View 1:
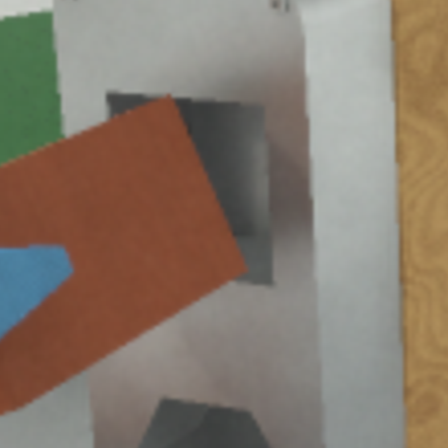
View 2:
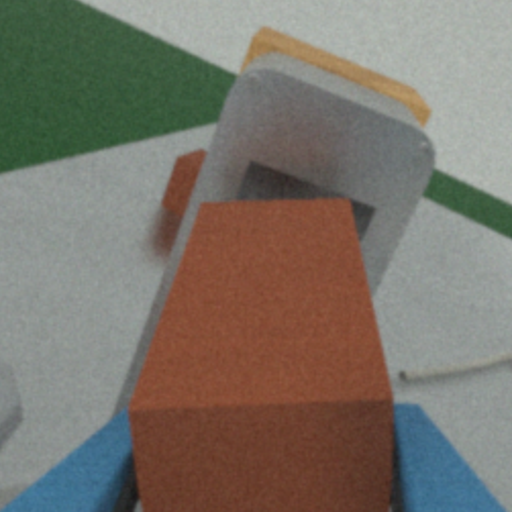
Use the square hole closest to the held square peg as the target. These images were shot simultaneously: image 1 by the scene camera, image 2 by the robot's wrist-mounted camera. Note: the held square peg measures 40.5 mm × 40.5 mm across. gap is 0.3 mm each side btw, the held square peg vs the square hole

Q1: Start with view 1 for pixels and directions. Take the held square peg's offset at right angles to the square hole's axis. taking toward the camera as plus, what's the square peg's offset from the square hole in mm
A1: -3 mm
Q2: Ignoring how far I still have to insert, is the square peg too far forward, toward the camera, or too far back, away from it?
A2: It's too far back.
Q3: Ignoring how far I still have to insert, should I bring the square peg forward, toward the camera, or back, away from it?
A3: I should bring it forward.
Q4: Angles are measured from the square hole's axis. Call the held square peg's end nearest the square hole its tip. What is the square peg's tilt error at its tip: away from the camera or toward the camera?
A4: The tip is off by 2° away from the camera.
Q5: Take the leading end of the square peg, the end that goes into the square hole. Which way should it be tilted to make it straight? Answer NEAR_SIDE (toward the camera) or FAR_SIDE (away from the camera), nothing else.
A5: NEAR_SIDE
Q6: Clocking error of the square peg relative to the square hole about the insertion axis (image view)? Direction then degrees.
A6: CCW 23 deg
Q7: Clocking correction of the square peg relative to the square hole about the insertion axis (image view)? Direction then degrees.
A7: CW 23 deg
